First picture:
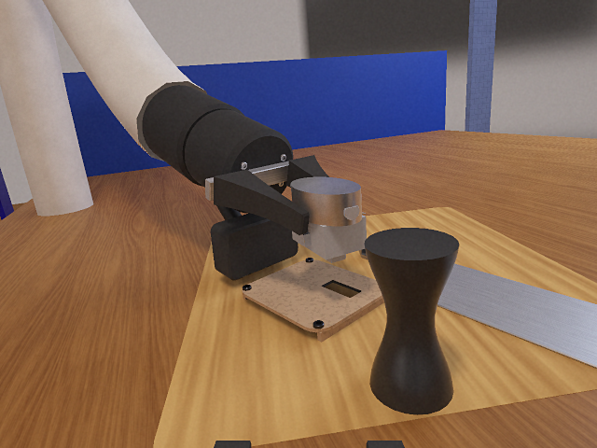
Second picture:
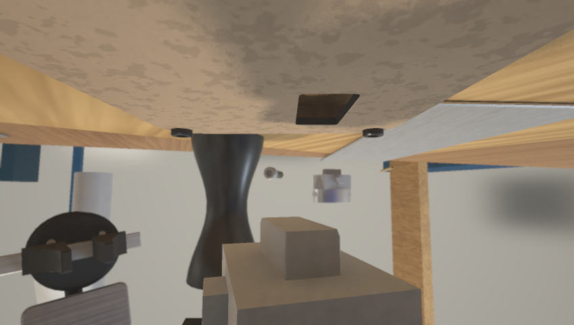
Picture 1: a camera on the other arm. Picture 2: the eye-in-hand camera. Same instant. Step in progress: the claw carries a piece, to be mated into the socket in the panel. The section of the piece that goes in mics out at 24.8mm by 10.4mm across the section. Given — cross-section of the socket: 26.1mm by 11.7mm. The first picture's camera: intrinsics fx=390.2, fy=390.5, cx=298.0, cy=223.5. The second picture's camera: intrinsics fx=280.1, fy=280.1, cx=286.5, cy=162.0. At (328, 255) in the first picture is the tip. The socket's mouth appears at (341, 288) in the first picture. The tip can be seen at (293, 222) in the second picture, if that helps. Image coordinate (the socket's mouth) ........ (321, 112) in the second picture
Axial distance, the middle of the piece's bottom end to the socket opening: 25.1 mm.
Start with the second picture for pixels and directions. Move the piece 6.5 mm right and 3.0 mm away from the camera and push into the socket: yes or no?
No. Turn the piece 15 deg counterclockwise, as seen from its rear end. Then make that move, and push it straight in.

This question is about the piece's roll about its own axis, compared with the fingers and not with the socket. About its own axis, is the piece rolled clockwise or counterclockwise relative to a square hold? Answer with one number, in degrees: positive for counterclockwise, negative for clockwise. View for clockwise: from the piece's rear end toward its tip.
-15
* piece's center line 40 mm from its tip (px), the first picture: (324, 193)
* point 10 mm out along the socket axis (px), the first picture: (340, 274)
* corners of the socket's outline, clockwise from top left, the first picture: (320, 285), (332, 279), (362, 291), (350, 298)
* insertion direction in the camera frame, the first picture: [0.09, 0.95, 0.30]
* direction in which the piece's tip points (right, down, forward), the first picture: [0.09, 0.95, 0.30]
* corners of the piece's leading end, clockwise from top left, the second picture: (261, 217), (298, 216), (338, 229), (285, 231)
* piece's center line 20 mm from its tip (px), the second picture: (293, 318)
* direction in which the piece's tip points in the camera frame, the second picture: [0.00, -1.00, 0.09]
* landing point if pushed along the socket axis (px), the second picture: (293, 109)
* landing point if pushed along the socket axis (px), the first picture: (331, 291)
